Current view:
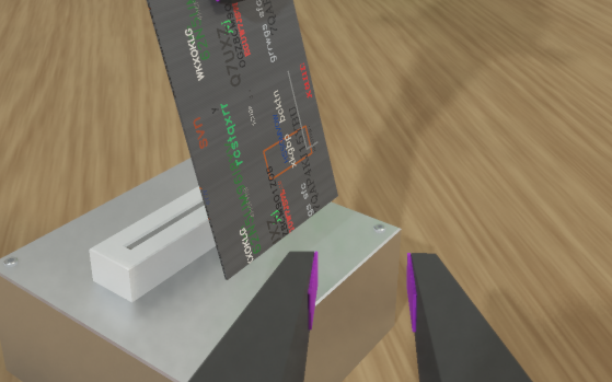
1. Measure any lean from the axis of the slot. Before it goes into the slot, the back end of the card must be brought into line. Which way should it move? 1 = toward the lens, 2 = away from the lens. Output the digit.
1
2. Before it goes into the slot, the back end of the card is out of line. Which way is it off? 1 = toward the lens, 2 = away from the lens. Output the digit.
2
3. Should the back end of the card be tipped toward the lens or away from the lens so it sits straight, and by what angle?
Toward the lens, 10°
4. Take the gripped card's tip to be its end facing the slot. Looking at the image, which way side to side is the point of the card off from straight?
Right
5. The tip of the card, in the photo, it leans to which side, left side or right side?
right
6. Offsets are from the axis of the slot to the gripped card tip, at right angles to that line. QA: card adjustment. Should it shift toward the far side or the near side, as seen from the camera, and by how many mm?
Far side, 27 mm
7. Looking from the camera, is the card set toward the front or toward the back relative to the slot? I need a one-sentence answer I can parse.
It is set toward the front.
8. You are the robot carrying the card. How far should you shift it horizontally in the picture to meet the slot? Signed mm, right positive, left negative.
-29 mm
